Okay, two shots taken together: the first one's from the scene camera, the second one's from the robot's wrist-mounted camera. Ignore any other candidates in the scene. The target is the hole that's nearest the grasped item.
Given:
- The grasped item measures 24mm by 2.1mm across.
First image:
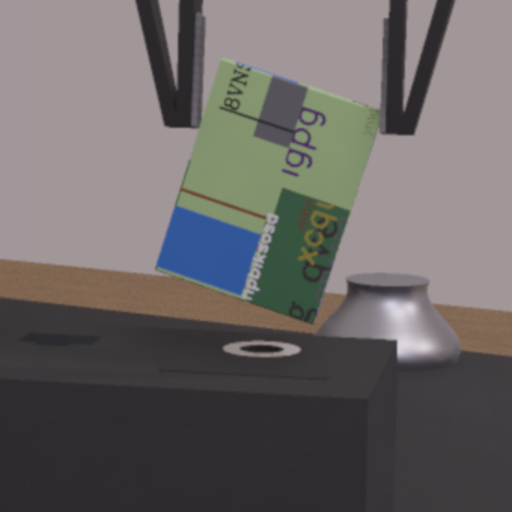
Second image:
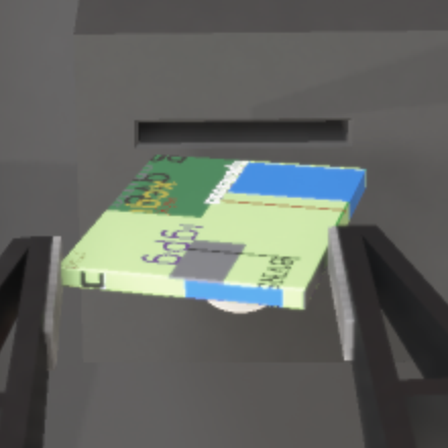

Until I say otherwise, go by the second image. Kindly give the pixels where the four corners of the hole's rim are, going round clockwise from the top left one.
[138, 123], [348, 121], [347, 143], [138, 144]
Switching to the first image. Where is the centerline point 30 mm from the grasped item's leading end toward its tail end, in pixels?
[298, 97]
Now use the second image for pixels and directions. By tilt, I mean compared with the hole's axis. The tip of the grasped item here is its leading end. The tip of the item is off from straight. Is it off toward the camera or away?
away
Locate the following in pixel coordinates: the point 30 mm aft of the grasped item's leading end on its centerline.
[184, 279]
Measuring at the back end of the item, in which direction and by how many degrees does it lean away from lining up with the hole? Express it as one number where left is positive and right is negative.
+17°
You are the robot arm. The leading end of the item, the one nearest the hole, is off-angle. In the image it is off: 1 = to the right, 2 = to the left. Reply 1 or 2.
1
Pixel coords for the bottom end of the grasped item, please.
[258, 169]
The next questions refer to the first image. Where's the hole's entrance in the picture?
[240, 372]
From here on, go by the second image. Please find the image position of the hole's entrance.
[243, 133]
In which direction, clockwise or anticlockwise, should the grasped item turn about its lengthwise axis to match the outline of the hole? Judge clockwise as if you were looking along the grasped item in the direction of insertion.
Clockwise
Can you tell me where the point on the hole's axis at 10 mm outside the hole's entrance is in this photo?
[247, 165]
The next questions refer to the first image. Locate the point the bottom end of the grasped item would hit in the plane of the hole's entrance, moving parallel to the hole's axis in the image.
[232, 372]
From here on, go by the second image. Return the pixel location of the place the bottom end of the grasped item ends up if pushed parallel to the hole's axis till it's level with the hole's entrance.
[253, 134]
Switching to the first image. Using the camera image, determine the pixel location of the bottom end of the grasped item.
[234, 296]
